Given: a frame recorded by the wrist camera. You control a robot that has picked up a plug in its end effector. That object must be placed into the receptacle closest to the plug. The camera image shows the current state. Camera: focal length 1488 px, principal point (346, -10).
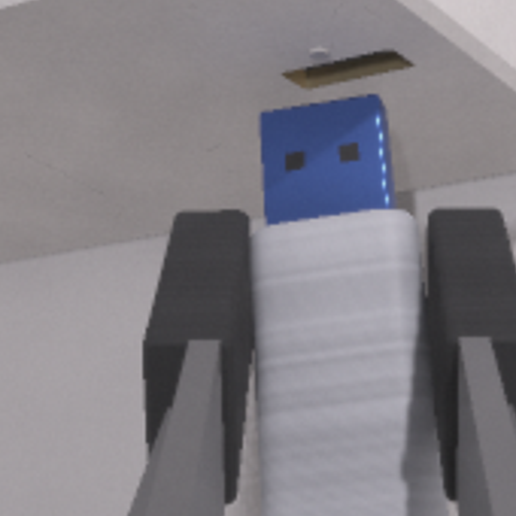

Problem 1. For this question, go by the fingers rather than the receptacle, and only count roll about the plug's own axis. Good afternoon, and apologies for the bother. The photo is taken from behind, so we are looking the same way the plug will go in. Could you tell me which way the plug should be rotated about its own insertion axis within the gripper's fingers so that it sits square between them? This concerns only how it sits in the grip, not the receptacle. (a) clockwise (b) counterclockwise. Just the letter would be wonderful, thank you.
a

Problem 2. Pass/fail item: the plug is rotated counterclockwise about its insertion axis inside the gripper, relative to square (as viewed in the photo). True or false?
True

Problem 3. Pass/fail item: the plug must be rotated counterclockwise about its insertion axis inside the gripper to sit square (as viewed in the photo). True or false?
False

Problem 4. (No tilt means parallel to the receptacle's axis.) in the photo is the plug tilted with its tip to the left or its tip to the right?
left

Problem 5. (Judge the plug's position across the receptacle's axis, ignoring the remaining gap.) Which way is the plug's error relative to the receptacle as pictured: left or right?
Left

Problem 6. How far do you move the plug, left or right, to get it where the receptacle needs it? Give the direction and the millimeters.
2 mm right

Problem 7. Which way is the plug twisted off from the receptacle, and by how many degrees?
Clockwise, 17°

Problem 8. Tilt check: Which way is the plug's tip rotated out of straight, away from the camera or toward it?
The tip is rotated 2° away from the camera.
